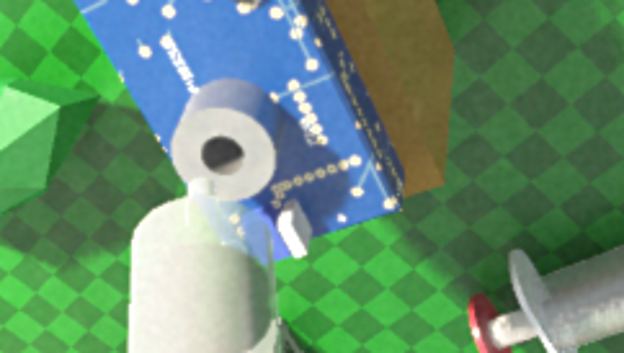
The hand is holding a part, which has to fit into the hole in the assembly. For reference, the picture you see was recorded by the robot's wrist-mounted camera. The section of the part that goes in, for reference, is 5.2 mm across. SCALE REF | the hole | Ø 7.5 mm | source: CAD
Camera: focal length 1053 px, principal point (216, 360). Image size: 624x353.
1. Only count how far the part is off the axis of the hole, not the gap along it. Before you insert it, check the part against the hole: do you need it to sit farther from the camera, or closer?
Farther

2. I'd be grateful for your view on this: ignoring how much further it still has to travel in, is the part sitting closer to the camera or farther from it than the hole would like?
closer

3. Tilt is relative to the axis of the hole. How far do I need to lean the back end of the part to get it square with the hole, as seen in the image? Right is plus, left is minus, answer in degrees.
-15°

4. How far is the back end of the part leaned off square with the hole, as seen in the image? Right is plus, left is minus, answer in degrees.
15°

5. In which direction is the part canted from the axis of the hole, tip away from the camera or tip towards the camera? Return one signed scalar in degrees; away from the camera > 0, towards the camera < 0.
-6

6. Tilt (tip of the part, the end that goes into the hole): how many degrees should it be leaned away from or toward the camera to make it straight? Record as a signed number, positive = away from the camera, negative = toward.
6°
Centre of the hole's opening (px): (222, 155)
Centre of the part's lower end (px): (202, 187)
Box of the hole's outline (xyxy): [200, 135, 244, 175]
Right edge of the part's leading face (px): (215, 190)
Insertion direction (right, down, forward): [0.20, -0.66, 0.73]
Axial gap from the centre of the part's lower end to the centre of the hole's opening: 19.6 mm
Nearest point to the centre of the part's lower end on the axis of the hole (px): (198, 221)
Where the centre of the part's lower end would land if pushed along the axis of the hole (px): (227, 123)
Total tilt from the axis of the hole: 16°
